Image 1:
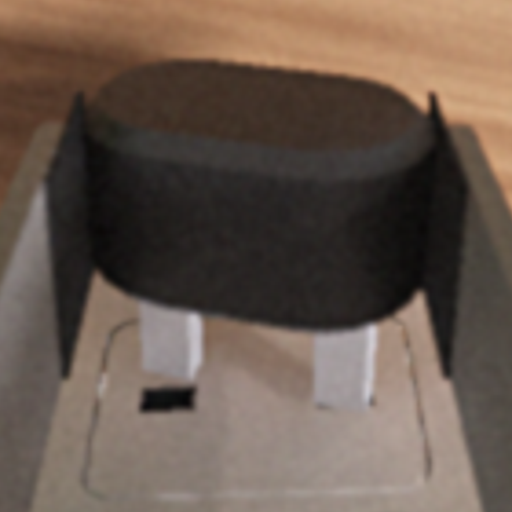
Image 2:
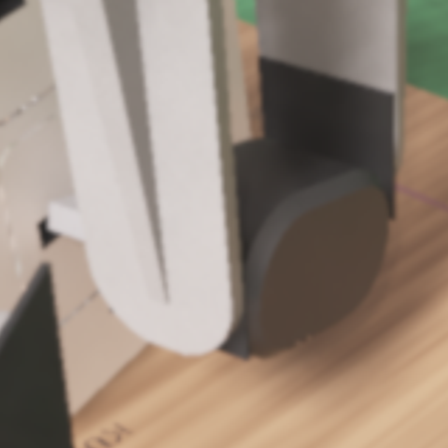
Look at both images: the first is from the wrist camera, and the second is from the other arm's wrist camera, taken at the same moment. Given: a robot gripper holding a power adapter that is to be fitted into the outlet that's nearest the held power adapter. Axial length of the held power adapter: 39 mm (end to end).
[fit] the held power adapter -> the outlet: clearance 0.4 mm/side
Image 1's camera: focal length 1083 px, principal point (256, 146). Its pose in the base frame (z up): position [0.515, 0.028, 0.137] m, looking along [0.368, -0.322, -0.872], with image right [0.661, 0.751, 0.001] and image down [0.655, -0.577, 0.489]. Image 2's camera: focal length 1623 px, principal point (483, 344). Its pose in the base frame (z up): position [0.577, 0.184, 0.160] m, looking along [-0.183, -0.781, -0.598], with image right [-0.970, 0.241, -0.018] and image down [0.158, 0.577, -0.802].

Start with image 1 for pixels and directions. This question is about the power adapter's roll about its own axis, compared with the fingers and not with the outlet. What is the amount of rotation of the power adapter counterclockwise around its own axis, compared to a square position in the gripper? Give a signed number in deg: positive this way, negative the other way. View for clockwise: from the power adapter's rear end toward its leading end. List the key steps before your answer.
Across its leading end, its midline runs from (149, 363) to (367, 405)
Square in the fingers, that would run from (141, 383) to (369, 383)
So it's rolled about 17° clockwise
Answer: -17

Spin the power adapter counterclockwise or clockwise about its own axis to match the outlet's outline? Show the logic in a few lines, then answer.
Across its leading end, its midline runs from (149, 363) to (367, 405)
Matched to the outlet, that would run from (141, 383) to (369, 383)
So it's rolled about 17° clockwise
Answer: Counterclockwise

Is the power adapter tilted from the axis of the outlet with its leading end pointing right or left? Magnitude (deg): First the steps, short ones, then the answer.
Leading end at (255, 383)
30 mm back along its center line: (255, 170)
If it were straight, that would be at (245, 176)
The difference has a component of 11.1 px right
At about 8.99 px/mm, that's 11.1 / 8.99 = 1.2 mm
Its rear end leans asin(1.2 / 30) = 2° that way, so its leading end points left
Answer: Left, 2°

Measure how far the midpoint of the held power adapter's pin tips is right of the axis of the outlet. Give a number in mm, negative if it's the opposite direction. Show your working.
Leading end at (255, 383), outlet at (256, 396)
Gap along the axis ≈ 1.8 mm
Pushed straight in, it lands at (256, 394)
Its miss has a component of 0.3 px right
Scale that way ≈ 8.01 px/mm
Offset = 0.3 / 8.01 = 0.0 mm
Answer: 0.0

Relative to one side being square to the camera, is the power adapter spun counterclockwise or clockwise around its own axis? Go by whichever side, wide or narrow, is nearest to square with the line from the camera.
Clockwise

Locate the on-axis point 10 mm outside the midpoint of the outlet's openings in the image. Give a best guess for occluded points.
(252, 333)

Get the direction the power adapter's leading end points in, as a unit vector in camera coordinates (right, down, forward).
[0.00, 0.89, 0.45]

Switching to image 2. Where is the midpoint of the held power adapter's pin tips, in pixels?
(109, 193)

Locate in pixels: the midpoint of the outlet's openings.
(99, 189)

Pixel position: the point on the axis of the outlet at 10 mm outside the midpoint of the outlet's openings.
(154, 203)

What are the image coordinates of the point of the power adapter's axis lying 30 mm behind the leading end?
(277, 249)

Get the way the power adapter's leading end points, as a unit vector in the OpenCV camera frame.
[-0.89, -0.30, 0.35]

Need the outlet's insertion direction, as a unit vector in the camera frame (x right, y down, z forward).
[-0.91, -0.24, 0.35]

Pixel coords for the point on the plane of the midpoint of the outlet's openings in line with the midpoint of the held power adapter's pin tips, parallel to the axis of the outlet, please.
(99, 191)
